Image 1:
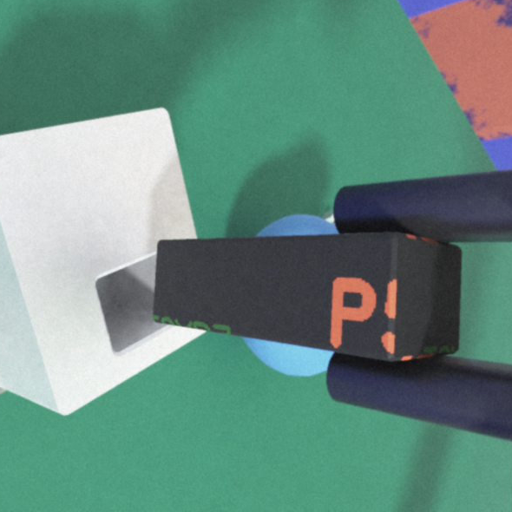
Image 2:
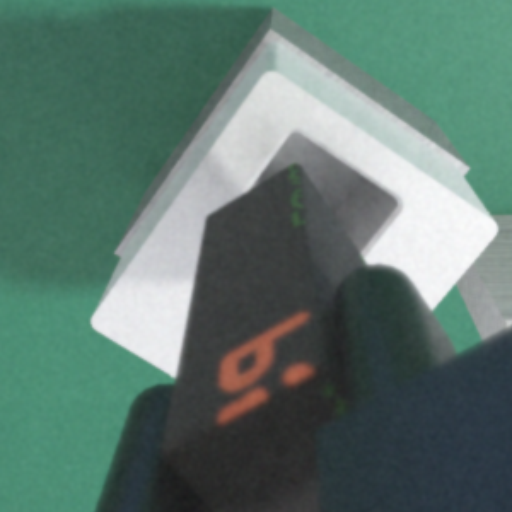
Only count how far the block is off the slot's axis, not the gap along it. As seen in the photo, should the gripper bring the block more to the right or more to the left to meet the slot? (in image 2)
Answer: It should bring it more to the right.

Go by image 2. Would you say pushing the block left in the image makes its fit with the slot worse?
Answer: Yes

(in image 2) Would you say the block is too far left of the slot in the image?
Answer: Yes

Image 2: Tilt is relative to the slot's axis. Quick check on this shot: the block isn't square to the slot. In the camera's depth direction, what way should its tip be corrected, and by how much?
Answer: Away from the camera, 2°

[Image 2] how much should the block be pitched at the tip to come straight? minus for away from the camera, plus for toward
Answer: -2°

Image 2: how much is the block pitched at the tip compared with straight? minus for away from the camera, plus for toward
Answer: +2°

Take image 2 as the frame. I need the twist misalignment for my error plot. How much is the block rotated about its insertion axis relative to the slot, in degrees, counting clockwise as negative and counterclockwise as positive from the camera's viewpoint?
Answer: -22°

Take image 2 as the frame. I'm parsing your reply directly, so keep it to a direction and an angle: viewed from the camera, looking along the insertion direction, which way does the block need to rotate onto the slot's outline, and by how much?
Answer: counterclockwise 22°

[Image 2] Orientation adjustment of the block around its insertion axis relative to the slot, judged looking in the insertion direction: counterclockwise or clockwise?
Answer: counterclockwise
